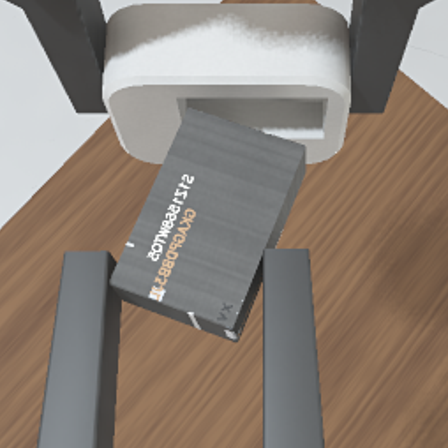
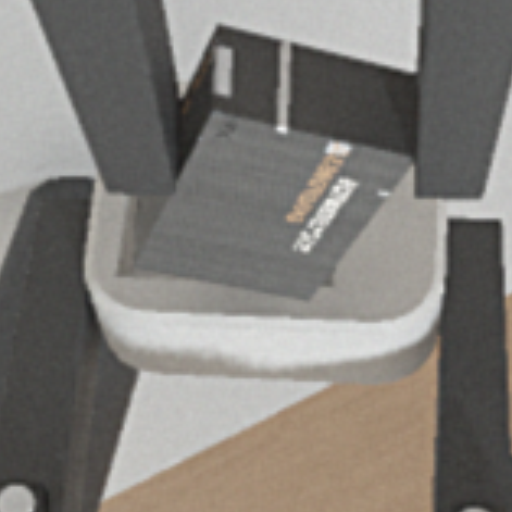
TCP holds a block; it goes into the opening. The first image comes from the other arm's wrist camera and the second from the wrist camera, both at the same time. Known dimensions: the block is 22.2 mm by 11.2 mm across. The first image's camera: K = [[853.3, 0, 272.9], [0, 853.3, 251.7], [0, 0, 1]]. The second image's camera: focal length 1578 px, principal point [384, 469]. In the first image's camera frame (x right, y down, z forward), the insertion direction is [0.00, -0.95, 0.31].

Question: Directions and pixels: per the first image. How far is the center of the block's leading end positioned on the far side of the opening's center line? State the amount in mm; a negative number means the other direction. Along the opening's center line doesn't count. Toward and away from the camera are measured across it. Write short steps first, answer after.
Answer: The first image: tip at [249, 139], opening at [253, 118]
The second image: tip at [224, 245], opening at [230, 224]
Let g be the gap along the axis, d the offset away from the first image's camera, and s the offset to the right in the first image
s ≈ -0.8 mm
In the first image it looks 3.7 mm out along the axis: 0.89 g + 0.45 d = 3.7
In the second image it looks -2.4 mm out along the axis: 0.51 g + 0.83 d + 0.21 s = -2.4
Solving: g = 8.0 mm, d = -7.6 mm
=> -7.6

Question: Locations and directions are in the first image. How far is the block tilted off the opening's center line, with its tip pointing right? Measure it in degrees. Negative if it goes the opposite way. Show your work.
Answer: Tip at [249, 139]
30 mm back along its center line: [185, 289]
If it were straight, that would be at [247, 299]
The difference has a component of 62.5 px left
At about 5.86 px/mm, that's 62.5 / 5.86 = 10.7 mm
Its back end leans asin(10.7 / 30) = 21° that way, so its tip points right
=> 21
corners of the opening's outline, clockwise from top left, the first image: [176, 97], [328, 97], [323, 138], [185, 138]
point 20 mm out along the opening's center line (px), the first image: [252, 216]
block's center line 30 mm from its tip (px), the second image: [303, 115]
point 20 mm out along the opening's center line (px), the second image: [217, 137]
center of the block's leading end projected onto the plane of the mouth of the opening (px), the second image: [229, 277]
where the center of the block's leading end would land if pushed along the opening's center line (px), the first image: [249, 99]
